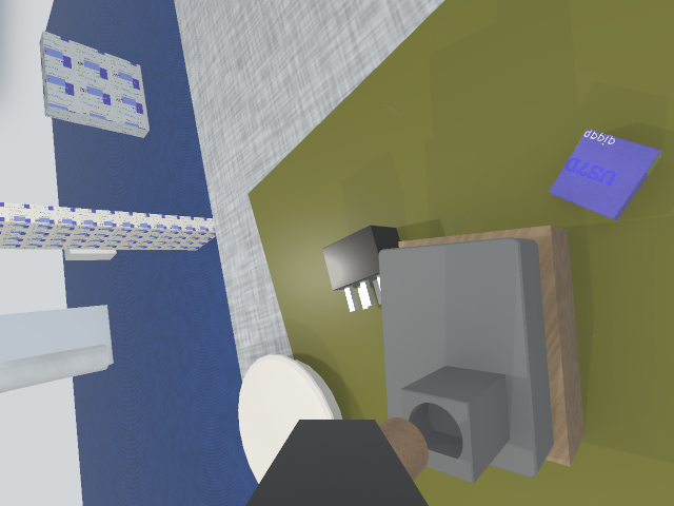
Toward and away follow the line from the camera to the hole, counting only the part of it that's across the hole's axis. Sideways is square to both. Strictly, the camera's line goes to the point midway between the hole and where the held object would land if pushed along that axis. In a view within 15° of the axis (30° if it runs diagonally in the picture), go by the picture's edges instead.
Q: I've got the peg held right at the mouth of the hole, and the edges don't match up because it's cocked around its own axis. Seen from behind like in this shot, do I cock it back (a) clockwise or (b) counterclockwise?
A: b
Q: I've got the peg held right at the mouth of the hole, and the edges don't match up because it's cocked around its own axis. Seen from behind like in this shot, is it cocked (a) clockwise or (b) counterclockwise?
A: a
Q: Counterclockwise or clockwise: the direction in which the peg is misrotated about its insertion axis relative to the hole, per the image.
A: clockwise
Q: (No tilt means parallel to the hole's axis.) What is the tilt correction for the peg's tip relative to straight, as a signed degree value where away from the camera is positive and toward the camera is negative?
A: -3°
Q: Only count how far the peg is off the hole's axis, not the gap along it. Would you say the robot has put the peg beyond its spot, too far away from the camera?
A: Yes
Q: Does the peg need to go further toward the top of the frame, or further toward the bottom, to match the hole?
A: Further toward the bottom
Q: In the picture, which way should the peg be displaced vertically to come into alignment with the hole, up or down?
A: Down
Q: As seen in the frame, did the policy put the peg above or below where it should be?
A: Above
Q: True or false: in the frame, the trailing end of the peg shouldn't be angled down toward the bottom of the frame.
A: True
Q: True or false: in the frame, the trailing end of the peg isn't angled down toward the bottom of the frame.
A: False
